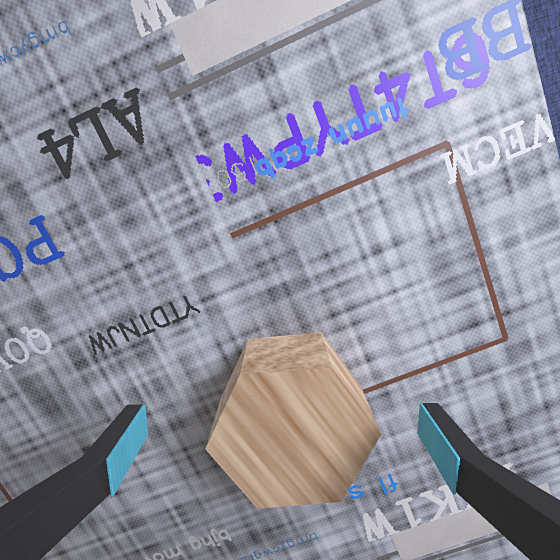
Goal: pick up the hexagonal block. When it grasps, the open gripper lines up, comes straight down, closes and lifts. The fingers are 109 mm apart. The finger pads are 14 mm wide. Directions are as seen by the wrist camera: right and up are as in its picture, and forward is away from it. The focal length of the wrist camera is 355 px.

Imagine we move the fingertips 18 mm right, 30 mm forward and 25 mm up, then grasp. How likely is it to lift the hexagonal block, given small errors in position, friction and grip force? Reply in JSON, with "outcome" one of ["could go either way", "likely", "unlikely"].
{"outcome": "unlikely"}
